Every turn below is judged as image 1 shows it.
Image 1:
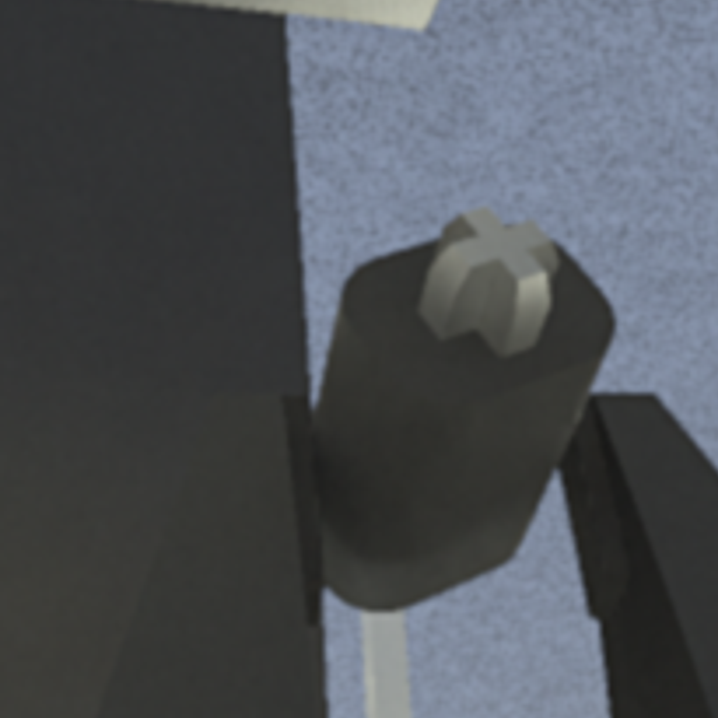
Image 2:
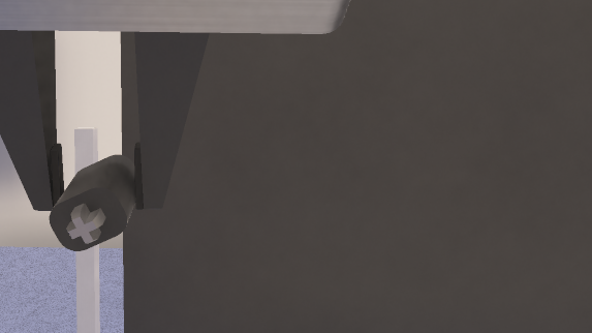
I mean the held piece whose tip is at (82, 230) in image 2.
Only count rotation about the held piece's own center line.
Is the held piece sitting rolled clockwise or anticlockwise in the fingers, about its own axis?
anticlockwise

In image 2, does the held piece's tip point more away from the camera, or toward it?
toward

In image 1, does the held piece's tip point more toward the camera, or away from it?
toward
